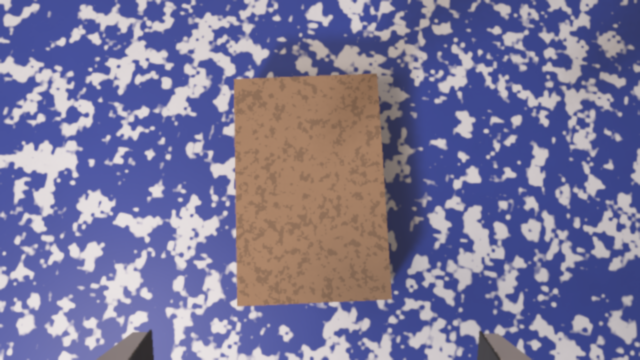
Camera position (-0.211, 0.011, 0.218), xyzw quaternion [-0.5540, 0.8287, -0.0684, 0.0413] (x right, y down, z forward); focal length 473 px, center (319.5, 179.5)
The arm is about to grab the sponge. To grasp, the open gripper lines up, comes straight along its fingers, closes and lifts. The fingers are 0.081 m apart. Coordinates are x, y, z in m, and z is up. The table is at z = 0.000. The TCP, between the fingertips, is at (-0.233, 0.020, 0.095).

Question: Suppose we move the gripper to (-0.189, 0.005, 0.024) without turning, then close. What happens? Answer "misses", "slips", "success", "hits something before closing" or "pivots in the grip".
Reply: success

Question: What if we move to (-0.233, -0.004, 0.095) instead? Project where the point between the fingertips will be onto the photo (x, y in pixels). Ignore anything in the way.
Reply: (403, 313)

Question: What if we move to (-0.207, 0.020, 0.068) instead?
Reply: (284, 253)

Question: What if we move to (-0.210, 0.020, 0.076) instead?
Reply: (286, 264)

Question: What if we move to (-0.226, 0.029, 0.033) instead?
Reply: (286, 311)

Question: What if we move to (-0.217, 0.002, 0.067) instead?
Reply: (349, 262)

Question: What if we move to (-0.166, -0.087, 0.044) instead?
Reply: (503, 51)

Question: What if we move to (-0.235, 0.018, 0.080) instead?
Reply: (325, 345)
